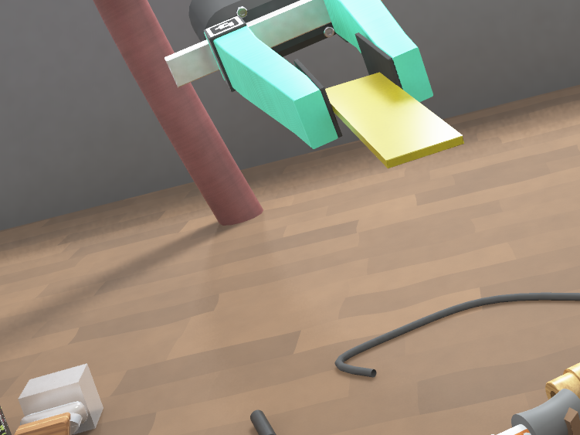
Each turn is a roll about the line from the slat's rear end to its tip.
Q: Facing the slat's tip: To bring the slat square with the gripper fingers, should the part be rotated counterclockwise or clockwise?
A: counterclockwise
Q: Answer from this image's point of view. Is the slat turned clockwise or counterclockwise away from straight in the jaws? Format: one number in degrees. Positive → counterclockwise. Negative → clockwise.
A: -7
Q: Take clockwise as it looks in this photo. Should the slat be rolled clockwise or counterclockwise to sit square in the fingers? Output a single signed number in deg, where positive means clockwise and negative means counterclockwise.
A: -7
